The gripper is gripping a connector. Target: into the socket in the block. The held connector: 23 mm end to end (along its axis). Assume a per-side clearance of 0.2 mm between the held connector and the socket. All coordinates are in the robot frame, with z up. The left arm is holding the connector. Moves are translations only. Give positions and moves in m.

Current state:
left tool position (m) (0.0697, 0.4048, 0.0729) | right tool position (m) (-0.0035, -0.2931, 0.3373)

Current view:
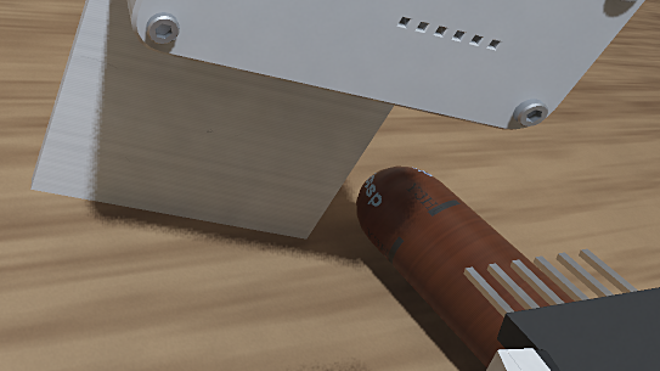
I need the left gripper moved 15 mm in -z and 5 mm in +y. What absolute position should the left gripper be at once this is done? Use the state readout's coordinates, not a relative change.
(0.0697, 0.4098, 0.0579)
